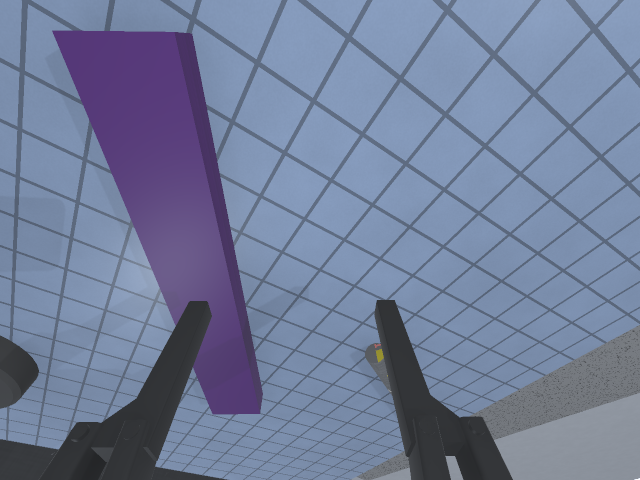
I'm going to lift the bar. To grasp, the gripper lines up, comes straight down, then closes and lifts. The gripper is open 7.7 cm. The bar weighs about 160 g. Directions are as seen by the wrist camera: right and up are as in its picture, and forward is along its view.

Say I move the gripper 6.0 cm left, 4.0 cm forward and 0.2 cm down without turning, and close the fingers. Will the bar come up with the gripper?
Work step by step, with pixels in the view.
Open fingertips: (135, 296) and (263, 295)
Their height above the table: 1.0 cm
Way in: clear.
The fingers overlap it by 0.7 cm from their tips.
Width at the pads: 3.9 cm
Once gripped, the pads press on it head-on.
Weight: about 160 g
Center of mass: (206, 296), 0.1 cm horizontally from the middle of where it's gripped
The pads can hold that.
Answer: Yes

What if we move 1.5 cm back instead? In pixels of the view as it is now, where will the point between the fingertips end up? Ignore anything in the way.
(289, 316)

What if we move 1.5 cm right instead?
(325, 308)
